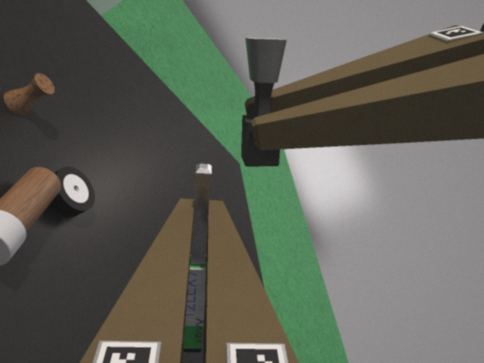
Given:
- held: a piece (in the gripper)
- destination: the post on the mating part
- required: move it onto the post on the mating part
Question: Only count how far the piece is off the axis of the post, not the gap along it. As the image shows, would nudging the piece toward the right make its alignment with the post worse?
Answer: Yes

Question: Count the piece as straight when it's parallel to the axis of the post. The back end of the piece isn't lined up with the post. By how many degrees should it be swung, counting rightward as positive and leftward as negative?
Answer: +4.7°

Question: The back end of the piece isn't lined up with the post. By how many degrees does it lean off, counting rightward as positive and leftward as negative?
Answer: -4.7°

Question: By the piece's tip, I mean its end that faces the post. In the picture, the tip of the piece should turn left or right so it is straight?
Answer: left

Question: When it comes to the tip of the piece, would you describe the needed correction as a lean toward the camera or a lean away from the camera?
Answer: Away

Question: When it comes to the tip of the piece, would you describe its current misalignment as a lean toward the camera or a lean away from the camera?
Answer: Toward
